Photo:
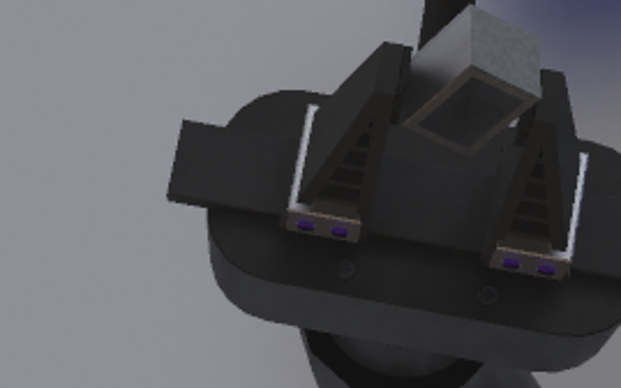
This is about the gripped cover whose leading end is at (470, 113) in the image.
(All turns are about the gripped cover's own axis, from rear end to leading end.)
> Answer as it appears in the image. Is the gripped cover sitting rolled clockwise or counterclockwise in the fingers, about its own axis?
Clockwise
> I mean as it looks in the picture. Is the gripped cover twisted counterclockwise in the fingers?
No
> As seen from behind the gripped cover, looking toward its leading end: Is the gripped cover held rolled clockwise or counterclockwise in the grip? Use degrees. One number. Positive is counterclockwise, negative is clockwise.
29
